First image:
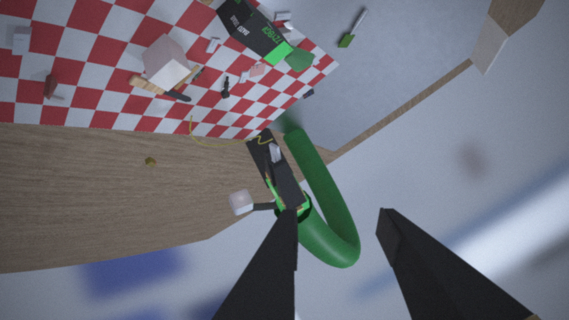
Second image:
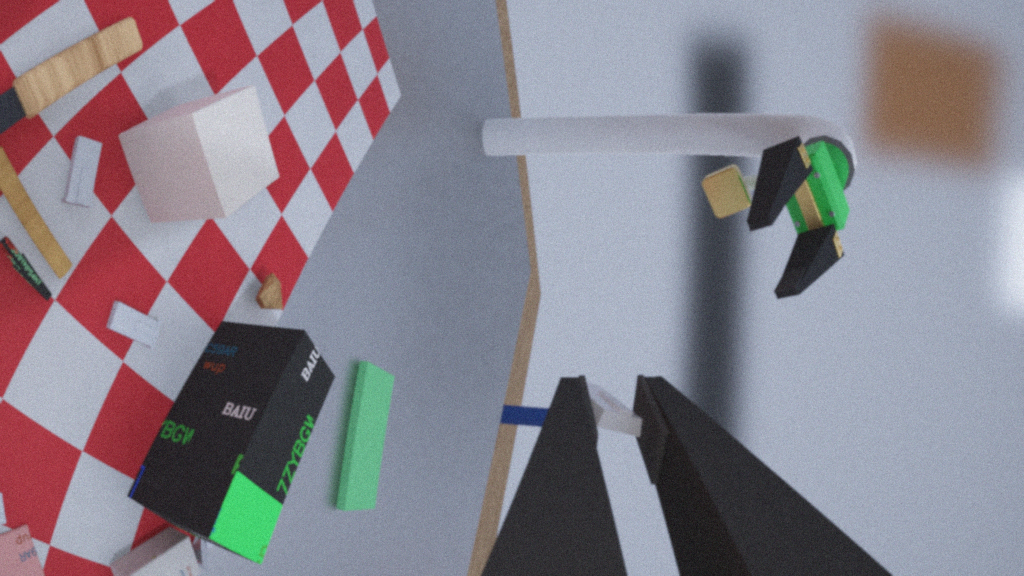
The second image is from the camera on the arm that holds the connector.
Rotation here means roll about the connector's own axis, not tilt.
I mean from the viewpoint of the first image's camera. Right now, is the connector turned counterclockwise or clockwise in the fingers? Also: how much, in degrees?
Counterclockwise, 21 degrees
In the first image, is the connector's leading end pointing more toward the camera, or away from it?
Toward
